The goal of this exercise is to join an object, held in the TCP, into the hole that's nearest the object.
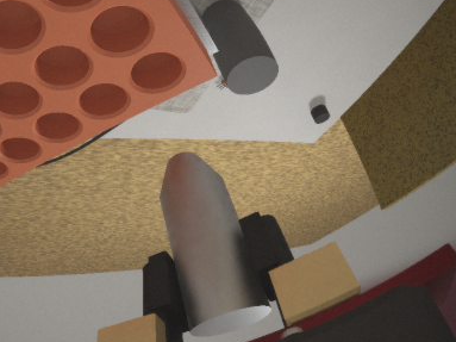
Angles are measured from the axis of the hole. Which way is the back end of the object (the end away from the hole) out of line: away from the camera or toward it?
Toward it

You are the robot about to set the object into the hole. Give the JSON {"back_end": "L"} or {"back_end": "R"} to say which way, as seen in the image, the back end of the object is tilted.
{"back_end": "R"}

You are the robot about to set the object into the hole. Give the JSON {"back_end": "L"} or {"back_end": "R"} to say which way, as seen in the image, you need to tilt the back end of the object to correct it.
{"back_end": "L"}

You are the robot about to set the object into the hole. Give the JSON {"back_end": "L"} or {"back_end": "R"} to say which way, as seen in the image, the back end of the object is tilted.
{"back_end": "R"}

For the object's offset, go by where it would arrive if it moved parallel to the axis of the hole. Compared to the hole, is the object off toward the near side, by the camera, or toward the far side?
Toward the near side, 11.5 mm.

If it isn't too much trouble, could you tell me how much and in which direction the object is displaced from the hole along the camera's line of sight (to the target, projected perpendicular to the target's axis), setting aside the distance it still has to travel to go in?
11.5 mm toward the camera

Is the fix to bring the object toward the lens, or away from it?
Away from the lens, 11.5 mm.
